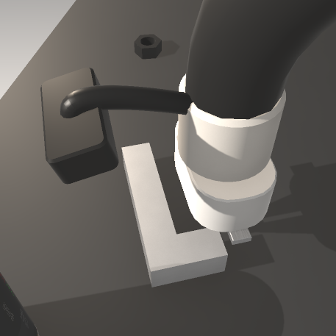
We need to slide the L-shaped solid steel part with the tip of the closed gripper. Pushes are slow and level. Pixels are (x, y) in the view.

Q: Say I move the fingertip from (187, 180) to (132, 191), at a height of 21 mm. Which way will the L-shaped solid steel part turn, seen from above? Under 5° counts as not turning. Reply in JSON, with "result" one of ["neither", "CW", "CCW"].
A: {"result": "CCW"}
